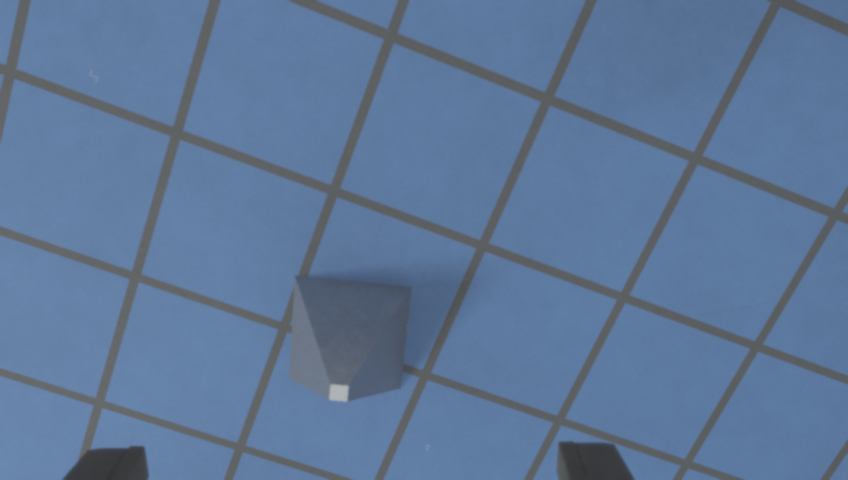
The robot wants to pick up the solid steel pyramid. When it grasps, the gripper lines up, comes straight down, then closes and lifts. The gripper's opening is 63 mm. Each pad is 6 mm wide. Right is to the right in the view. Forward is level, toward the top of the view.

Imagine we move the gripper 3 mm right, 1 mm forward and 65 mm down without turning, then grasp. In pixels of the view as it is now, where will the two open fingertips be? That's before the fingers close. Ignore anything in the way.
[252, 288] and [522, 285]

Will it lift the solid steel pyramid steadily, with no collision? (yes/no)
no
